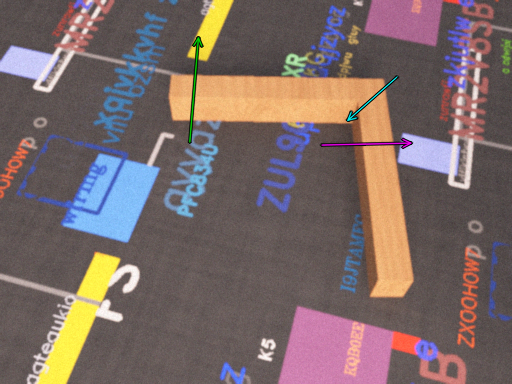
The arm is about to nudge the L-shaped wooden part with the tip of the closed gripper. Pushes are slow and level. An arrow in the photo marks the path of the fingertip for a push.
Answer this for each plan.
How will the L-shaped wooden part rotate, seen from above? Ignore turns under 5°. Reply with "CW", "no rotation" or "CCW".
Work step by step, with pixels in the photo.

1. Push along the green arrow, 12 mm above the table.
Center of mass: (322, 140)
Path: (189, 142) to (198, 37)
Looking along the push, its line passes 71 mm left of the center of mass.
Pushing on the left turns it clockwise.
Answer: CW
